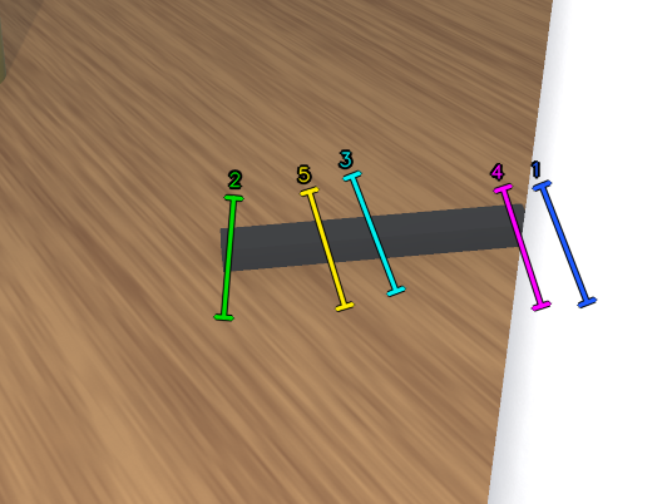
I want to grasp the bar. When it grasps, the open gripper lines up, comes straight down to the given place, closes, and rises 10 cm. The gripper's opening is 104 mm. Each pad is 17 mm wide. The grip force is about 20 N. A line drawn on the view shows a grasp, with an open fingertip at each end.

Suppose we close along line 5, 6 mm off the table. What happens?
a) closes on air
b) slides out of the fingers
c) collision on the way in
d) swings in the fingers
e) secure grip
e
